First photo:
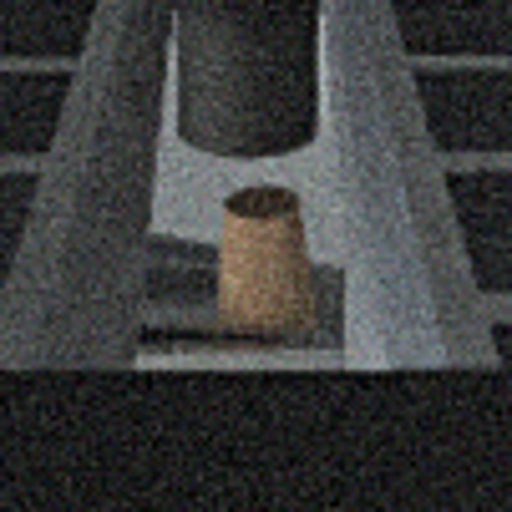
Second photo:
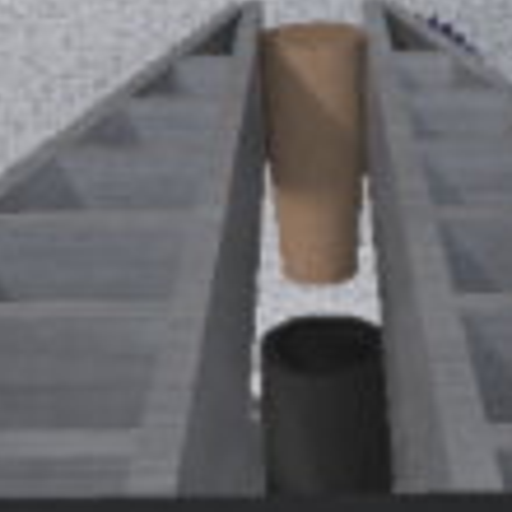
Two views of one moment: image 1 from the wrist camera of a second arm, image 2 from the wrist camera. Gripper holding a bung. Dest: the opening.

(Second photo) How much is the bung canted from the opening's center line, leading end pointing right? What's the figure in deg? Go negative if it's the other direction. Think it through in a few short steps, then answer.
Leading end at (320, 271)
20 mm back along its center line: (314, 109)
If it were straight, that would be at (315, 111)
The difference has a component of 0.3 px left
At about 8.78 px/mm, that's 0.3 / 8.78 = 0.0 mm
Its rear end leans asin(0.0 / 20) = 0° that way
Final answer: 0
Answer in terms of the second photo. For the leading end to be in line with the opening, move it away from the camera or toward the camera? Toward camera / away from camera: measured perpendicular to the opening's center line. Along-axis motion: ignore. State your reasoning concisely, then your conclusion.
The second photo: leading end at (320, 271), opening at (324, 344)
The first photo: leading end at (262, 202), opening at (247, 130)
Let g be the gap along the axis, d the offset away from the second photo's camera, and s the offset to the right in the second photo
s ≈ -0.2 mm
In the second photo it looks 8.5 mm out along the axis: 0.88 g + 0.48 d = 8.5
In the first photo it looks 1.6 mm across the axis (right is positive): 1.0 d + 0.08 s = 1.6
Solving: g = 8.8 mm, d = 1.6 mm
Final answer: Toward
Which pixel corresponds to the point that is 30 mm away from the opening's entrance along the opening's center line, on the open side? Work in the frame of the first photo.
(249, 364)
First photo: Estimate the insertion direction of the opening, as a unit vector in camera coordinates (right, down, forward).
[-0.01, -0.96, -0.28]
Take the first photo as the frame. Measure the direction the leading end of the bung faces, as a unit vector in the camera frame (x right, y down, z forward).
[-0.05, -0.96, -0.27]
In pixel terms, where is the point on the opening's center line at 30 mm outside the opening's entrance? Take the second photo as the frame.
(316, 105)
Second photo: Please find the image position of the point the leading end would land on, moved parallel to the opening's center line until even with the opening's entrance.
(322, 337)
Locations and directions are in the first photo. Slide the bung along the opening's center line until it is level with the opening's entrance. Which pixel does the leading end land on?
(261, 131)
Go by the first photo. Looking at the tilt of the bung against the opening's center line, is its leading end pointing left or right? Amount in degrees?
Left, 2 degrees
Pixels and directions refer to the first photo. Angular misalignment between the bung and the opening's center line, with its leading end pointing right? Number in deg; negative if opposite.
-2
